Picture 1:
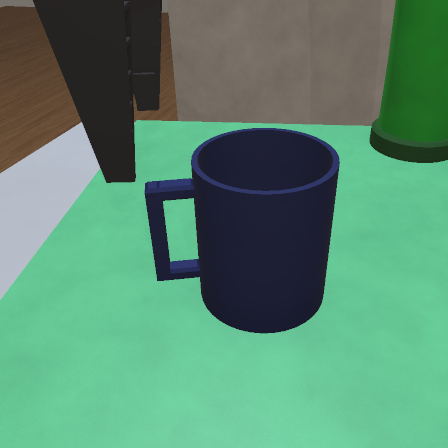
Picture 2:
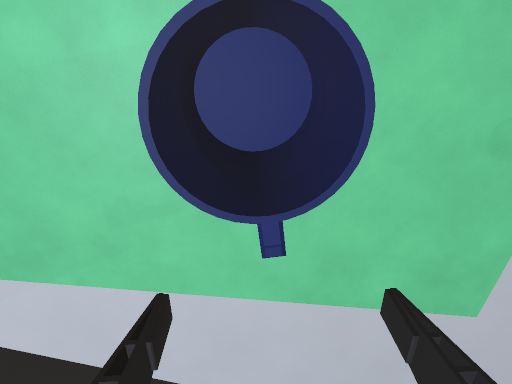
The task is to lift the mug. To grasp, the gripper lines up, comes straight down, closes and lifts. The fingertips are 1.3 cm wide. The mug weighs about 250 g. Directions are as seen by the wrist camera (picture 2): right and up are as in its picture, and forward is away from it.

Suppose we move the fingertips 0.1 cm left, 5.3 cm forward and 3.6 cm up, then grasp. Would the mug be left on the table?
No.
